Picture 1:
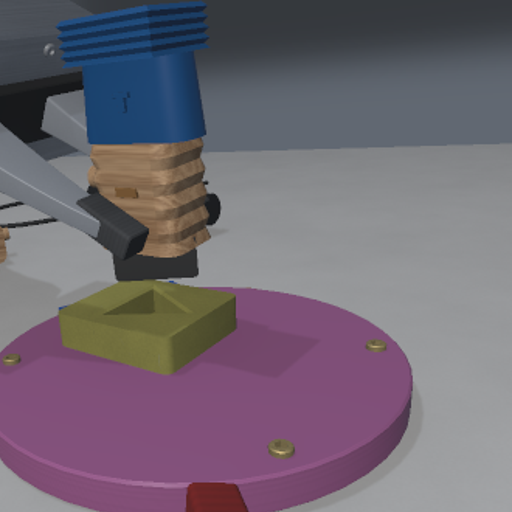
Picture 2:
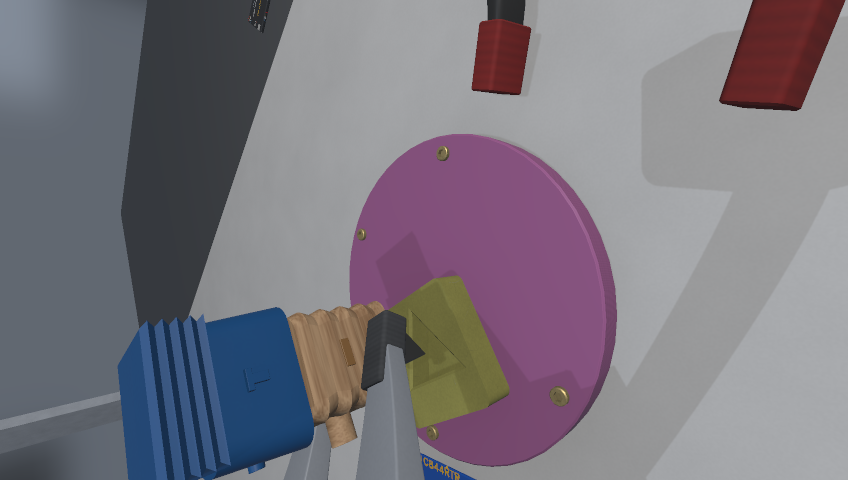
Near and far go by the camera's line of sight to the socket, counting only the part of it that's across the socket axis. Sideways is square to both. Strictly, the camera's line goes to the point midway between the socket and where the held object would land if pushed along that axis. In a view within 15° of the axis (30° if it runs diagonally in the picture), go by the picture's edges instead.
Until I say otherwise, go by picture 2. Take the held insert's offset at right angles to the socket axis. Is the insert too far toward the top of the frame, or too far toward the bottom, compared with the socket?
Too far toward the top
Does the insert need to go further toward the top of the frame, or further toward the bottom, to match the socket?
Further toward the bottom
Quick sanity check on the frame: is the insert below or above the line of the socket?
Above
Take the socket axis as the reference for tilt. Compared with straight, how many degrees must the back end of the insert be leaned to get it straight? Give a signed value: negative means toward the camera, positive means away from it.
+3.3°
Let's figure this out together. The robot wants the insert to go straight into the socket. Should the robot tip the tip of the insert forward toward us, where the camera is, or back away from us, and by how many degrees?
Forward toward us, 3.3 degrees.
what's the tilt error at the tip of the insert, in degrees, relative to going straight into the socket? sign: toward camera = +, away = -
-3.3°
